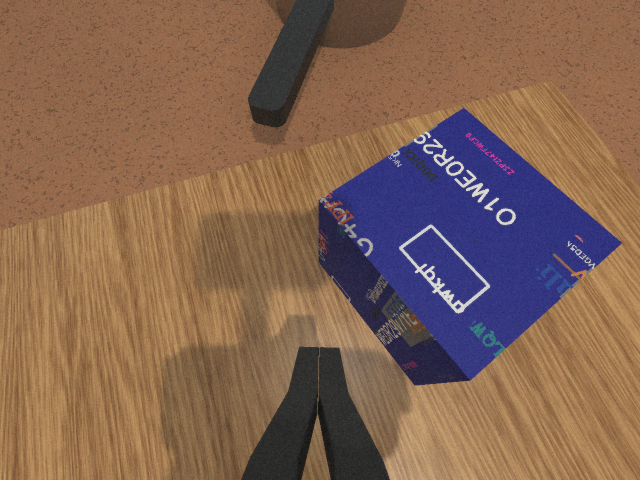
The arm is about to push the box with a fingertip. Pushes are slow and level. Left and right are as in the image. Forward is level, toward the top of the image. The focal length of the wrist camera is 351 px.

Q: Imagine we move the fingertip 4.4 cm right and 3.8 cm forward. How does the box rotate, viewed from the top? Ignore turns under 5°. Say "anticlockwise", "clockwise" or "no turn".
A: no turn

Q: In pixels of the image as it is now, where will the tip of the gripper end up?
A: (420, 265)

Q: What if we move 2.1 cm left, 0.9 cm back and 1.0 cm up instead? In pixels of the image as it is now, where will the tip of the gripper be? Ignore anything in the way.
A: (259, 384)

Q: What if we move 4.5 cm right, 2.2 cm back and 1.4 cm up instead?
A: (458, 426)

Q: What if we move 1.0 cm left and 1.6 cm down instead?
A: (295, 361)
